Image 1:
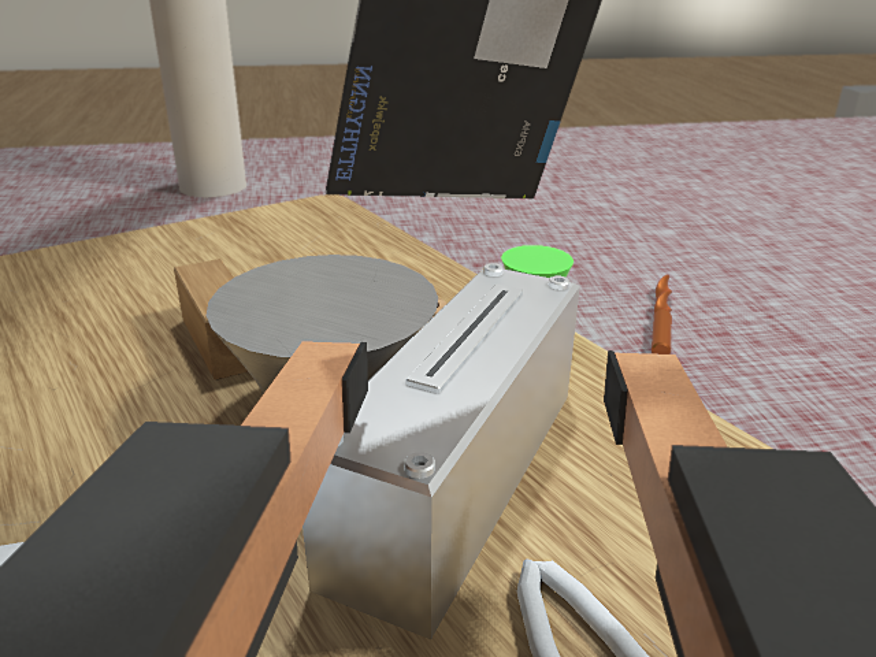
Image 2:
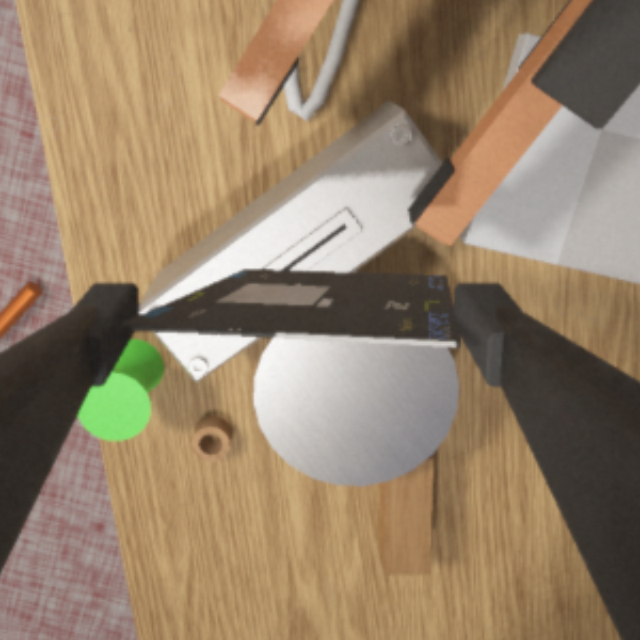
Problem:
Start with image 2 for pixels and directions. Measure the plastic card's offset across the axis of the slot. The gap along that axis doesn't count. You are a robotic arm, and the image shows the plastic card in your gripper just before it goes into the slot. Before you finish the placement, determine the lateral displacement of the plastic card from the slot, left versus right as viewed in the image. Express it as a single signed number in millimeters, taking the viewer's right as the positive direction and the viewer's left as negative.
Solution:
+19.2 mm
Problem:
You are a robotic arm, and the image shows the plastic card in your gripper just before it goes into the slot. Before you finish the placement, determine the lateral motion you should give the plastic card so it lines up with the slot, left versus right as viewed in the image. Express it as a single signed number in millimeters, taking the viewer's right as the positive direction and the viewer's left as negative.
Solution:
-19.2 mm
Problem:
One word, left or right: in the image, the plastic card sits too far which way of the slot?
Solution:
right
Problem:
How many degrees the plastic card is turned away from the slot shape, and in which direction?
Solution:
37° clockwise
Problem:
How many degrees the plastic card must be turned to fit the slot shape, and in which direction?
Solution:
37° counterclockwise
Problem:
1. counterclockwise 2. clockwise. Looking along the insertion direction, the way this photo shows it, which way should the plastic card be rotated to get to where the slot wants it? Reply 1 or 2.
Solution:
1
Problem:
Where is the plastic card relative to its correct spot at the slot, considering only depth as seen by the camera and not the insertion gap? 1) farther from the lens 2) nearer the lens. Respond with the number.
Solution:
2
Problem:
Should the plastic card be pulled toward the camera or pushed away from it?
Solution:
pushed
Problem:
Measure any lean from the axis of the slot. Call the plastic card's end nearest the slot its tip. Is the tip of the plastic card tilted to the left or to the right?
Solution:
The tip is tilted to the right.
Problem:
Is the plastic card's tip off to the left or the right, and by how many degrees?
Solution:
The right, 9°
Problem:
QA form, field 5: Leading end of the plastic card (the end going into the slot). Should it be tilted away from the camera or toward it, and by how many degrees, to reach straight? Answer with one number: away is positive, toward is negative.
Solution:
-11°
